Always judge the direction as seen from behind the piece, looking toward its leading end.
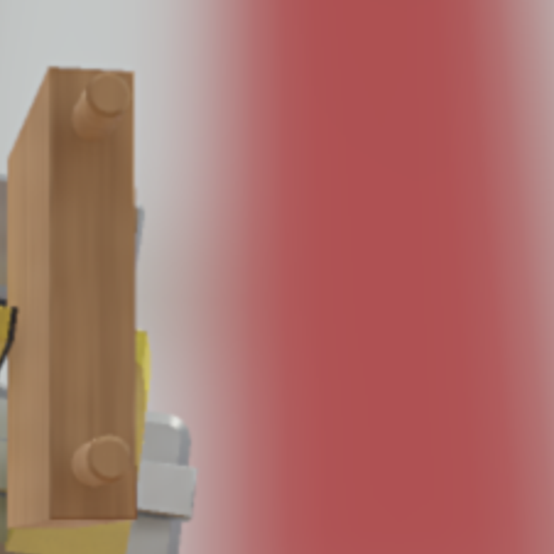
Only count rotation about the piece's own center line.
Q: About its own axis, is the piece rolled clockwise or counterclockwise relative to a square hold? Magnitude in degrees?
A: 8.3° clockwise
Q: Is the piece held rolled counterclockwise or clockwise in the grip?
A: Clockwise
